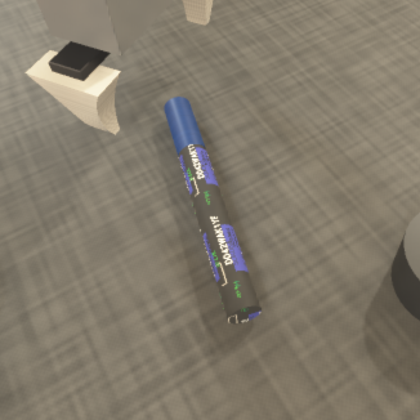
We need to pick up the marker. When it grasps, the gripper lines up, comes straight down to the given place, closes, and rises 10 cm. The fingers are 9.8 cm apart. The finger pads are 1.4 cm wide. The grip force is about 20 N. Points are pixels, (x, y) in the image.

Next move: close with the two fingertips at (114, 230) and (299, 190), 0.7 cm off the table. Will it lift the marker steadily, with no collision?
Yes
